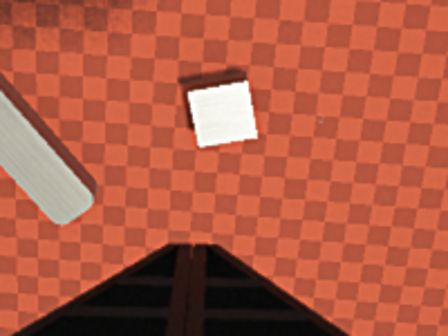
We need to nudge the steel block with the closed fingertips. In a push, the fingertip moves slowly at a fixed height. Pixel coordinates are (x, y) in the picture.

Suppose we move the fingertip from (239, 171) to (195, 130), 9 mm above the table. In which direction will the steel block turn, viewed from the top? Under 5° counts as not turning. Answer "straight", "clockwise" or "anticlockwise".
clockwise
